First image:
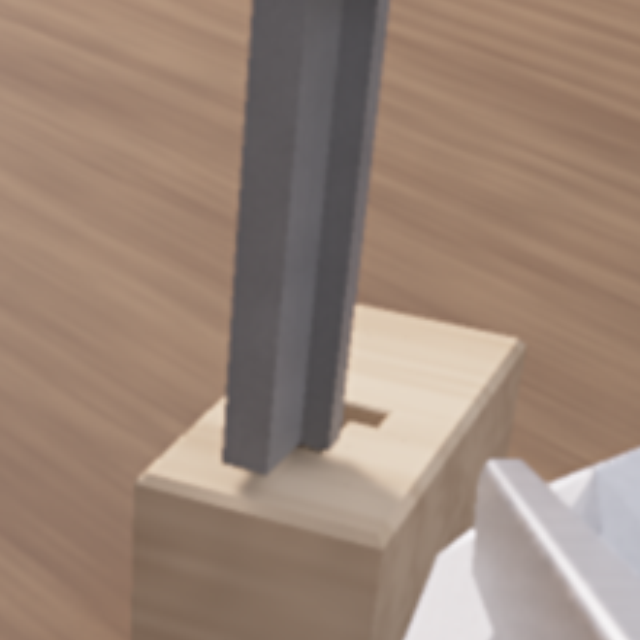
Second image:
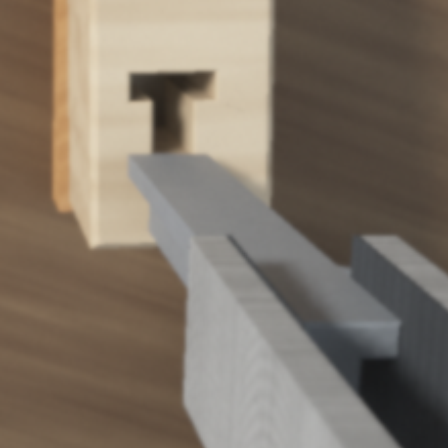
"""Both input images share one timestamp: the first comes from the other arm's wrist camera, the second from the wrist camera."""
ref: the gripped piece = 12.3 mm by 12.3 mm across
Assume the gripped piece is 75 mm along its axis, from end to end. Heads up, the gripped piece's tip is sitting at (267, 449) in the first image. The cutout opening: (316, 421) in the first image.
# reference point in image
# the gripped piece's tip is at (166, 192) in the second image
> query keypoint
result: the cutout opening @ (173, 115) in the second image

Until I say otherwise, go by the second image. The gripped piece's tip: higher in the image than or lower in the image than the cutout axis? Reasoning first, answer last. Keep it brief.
Tip at (166, 192), cutout at (173, 115)
Gap along the axis ≈ 1.5 mm
Pushed straight in, it lands at (164, 189)
Its miss has a component of 74.7 px toward the bottom of the picture
Scale that way ≈ 6.24 px/mm
Offset = 74.7 / 6.24 = 12.0 mm
So: Lower
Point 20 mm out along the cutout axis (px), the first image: (331, 256)
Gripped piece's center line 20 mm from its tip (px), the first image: (282, 275)
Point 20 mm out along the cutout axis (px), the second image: (203, 143)
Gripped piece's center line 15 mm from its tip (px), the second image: (187, 217)
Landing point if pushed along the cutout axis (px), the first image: (266, 461)

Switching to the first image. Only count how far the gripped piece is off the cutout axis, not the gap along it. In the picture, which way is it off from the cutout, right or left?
left

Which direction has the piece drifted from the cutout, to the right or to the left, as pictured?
It has drifted to the left.
